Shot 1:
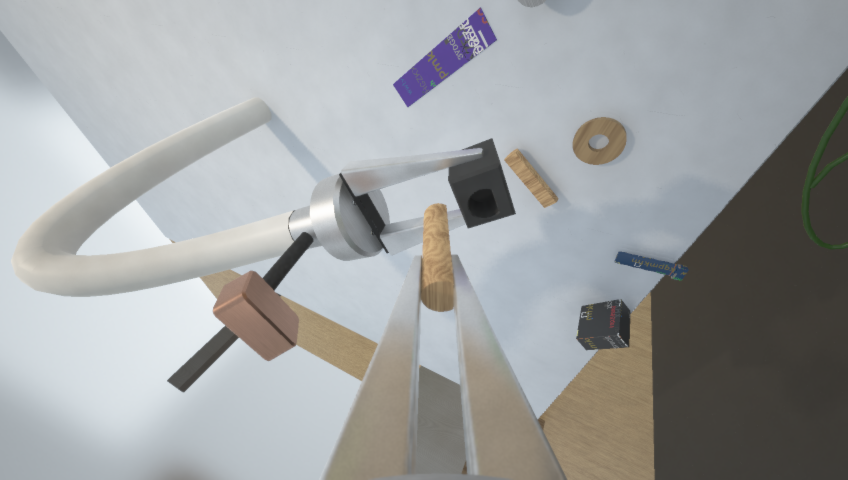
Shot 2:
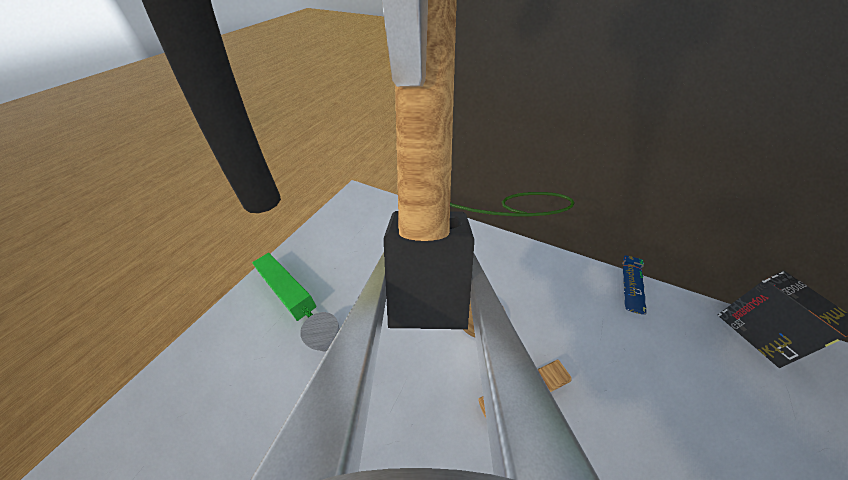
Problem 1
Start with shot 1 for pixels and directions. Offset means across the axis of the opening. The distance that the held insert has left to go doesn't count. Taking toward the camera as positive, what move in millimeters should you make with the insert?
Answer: 3.7 mm
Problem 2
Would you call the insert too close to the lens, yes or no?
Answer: No
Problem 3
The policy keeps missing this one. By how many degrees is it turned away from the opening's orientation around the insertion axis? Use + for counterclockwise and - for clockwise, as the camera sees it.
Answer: -21°
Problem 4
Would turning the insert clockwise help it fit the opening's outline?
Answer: No.
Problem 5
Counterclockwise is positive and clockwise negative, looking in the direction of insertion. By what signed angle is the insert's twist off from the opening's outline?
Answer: -21°
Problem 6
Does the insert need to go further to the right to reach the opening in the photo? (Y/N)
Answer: Y
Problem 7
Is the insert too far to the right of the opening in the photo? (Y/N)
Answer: N
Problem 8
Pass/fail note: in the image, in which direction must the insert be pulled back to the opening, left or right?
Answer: Right
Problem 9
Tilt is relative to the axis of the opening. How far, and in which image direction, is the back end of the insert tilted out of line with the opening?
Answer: 4° to the right
